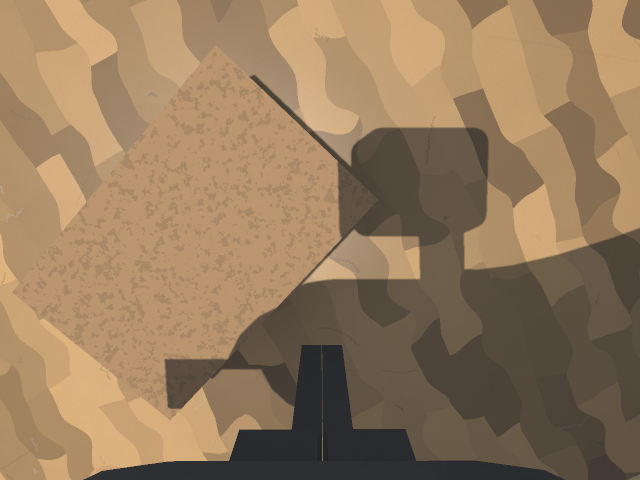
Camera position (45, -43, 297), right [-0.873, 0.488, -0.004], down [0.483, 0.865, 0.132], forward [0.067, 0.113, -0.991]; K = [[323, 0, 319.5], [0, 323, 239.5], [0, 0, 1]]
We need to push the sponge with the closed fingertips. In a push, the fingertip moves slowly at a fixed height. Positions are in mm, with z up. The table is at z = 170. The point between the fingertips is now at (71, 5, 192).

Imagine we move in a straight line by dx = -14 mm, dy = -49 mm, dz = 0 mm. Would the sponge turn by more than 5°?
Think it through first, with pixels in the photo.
The push goes from (321, 358) to (285, 215).
In the photo, it goes mostly up.
The center of mass is at (206, 241). Projected to the push's height, it's at (198, 244).
The push's line passes right of the center of mass.
Pushing up, right of the center of mass, turns it counterclockwise.
Answer: Yes.
